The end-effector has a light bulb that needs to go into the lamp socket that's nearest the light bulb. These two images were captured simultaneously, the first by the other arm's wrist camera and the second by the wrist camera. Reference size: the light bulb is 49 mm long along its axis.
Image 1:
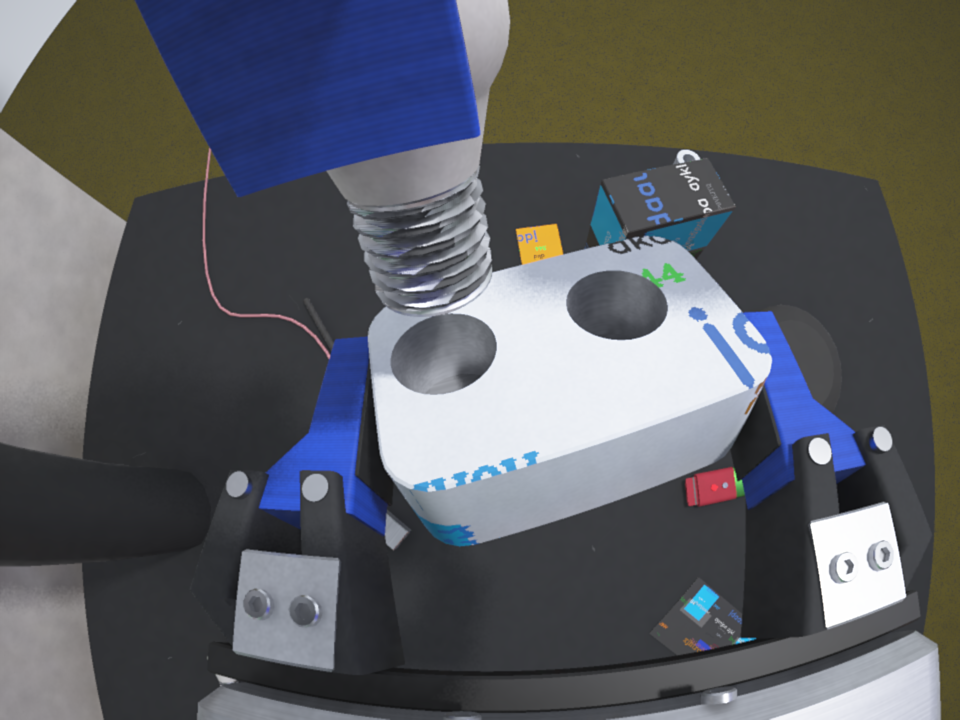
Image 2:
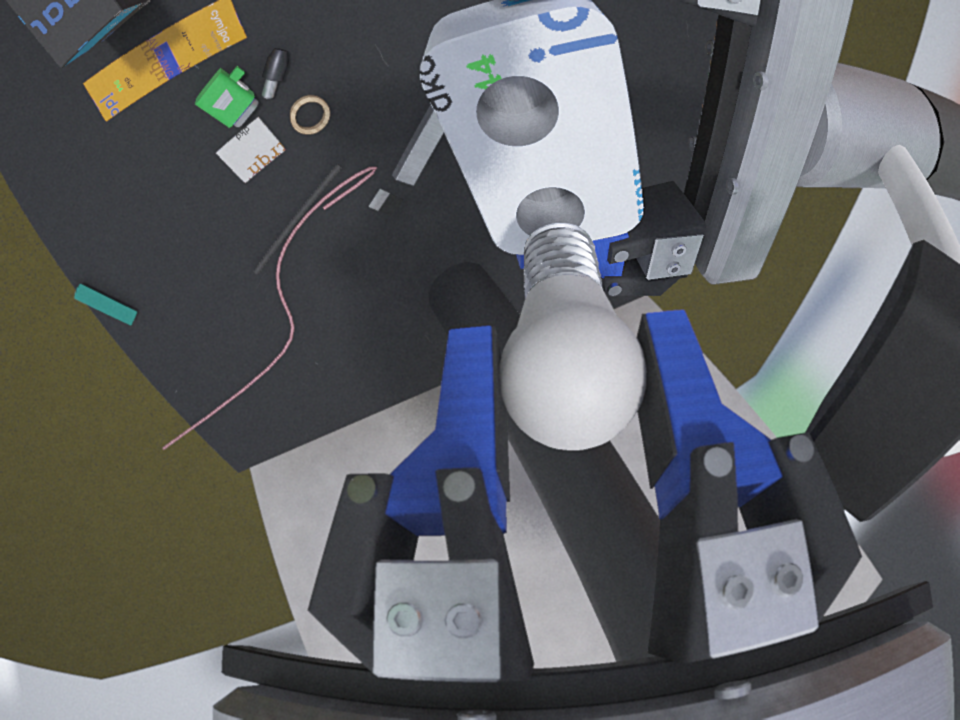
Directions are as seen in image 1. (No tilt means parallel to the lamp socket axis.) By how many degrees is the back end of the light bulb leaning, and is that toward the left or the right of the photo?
2°, toward the right.

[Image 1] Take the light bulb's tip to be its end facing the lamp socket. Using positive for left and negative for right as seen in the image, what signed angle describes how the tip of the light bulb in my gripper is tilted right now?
2°

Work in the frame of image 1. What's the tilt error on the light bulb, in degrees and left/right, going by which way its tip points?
2° left

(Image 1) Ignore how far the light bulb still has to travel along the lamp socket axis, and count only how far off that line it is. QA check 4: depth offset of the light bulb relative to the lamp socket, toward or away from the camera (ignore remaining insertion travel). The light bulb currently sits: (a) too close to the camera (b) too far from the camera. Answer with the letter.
a

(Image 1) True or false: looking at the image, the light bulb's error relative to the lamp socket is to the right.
True

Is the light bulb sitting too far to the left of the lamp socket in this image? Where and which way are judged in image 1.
No

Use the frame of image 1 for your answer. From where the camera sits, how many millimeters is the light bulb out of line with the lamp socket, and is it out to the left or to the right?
1.9 mm, to the right
